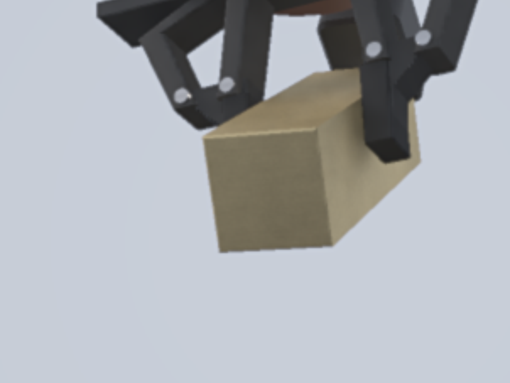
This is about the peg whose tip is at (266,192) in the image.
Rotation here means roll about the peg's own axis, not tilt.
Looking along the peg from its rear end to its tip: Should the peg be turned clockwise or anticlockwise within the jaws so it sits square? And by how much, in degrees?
clockwise, 8 degrees
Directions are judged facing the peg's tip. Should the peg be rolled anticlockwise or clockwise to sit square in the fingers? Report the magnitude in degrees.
anticlockwise, 8 degrees
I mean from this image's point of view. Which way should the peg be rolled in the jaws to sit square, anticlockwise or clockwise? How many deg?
anticlockwise, 8 degrees
